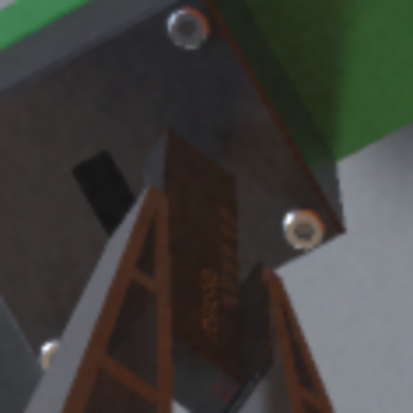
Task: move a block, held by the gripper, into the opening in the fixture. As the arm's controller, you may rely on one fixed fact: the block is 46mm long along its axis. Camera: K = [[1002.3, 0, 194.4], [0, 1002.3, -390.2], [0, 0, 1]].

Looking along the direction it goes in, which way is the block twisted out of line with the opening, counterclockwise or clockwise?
It's twisted 24° counterclockwise out of line.
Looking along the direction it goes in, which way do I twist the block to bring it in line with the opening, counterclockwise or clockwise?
Twist it 24° clockwise.
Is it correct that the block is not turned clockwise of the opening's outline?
Yes
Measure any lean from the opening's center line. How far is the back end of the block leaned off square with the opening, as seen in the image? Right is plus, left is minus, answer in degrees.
2°
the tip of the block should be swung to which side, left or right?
right
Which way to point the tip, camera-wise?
Toward the camera.
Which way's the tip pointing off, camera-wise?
Away from the camera.
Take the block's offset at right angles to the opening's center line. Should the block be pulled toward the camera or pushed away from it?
pushed
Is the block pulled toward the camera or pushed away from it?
pulled
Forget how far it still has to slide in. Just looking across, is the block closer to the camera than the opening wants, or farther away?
closer
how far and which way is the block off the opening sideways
13.0 mm right
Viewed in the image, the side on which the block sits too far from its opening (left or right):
Right
